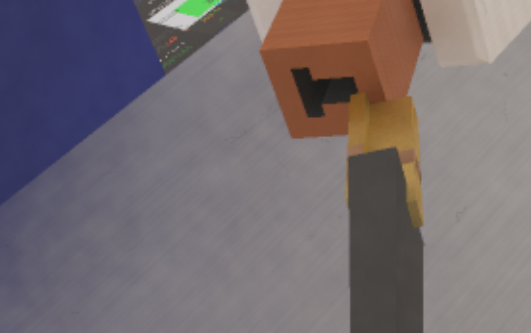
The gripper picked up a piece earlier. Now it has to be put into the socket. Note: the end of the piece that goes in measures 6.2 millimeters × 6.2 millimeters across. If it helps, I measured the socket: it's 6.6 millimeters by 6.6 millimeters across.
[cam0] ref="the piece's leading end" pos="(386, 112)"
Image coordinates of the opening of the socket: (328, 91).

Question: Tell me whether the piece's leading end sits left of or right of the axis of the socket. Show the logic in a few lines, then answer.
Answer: Tip at (386, 112), socket at (328, 91)
Gap along the axis ≈ 0.9 mm
Pushed straight in, it lands at (387, 107)
Its miss has a component of 61.6 px right
Scale that way ≈ 9.51 px/mm
Offset = 61.6 / 9.51 = 6.5 mm
So: right

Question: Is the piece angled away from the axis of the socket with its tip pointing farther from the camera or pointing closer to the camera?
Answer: farther

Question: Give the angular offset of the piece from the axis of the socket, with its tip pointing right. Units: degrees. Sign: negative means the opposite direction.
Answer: -9

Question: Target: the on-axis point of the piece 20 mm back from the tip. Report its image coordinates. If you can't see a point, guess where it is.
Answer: (386, 230)

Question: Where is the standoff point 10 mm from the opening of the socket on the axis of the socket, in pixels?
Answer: (304, 155)

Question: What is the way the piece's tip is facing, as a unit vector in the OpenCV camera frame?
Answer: [0.01, -0.38, 0.93]

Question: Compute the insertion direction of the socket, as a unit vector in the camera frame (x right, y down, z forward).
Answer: [0.21, -0.51, 0.84]

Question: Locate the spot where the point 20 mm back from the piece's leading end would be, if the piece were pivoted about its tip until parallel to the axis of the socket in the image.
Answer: (342, 254)
